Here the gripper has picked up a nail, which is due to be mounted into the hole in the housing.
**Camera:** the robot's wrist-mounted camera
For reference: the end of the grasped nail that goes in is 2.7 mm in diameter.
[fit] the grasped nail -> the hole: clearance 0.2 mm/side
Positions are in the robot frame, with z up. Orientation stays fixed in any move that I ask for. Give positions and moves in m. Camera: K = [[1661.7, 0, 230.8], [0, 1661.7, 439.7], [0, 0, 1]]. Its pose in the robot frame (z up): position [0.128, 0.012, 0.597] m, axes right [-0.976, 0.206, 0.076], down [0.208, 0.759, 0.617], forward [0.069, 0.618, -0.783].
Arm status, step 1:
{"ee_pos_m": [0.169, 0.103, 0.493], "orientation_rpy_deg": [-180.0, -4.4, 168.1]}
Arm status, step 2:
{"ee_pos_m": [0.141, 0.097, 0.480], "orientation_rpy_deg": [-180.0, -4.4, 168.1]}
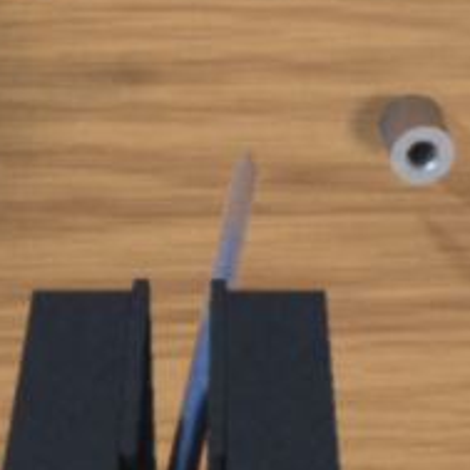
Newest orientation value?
[-180.0, -4.4, 168.1]

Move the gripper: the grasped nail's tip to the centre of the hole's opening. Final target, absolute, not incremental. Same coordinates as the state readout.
[0.123, 0.108, 0.470]
